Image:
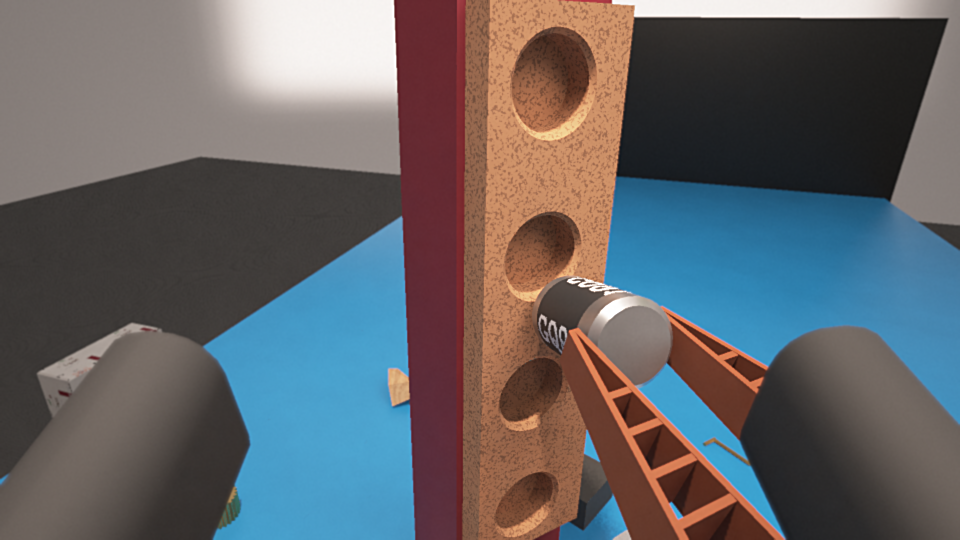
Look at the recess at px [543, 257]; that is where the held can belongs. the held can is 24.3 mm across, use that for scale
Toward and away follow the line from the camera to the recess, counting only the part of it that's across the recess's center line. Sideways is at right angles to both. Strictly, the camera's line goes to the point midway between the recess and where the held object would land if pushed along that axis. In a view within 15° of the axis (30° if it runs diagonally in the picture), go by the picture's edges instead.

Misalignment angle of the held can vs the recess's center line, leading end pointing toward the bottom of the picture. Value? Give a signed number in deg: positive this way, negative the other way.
4.1
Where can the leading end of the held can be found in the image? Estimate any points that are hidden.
(565, 312)
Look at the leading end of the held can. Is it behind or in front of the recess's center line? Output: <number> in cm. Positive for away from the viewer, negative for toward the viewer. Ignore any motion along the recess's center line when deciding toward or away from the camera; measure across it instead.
1.52
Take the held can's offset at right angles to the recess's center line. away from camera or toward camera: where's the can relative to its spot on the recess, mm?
away from camera, 15.2 mm
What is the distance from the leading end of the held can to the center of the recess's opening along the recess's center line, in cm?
0.54
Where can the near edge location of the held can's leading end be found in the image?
(540, 298)
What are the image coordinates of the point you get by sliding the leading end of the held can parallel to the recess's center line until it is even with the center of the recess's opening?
(555, 305)
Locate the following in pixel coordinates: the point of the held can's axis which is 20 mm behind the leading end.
(595, 326)
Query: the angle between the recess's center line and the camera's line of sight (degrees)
42.1
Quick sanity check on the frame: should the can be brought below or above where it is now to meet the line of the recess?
Above
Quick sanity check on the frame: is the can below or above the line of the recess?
Below
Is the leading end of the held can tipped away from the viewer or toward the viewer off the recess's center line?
Away
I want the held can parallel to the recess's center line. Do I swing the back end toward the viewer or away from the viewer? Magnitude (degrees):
20.0° away
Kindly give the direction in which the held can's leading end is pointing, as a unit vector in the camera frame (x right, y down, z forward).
[-0.26, -0.13, 0.96]
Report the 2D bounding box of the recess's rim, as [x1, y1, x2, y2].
[508, 216, 577, 296]
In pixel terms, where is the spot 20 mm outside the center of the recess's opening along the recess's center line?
(586, 281)
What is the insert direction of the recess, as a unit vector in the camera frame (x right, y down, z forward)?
[-0.50, -0.34, 0.80]
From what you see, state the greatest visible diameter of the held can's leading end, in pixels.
64
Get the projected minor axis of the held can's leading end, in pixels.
57
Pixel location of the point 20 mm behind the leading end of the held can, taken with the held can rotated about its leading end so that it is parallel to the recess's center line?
(608, 340)
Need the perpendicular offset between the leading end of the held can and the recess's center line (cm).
1.89
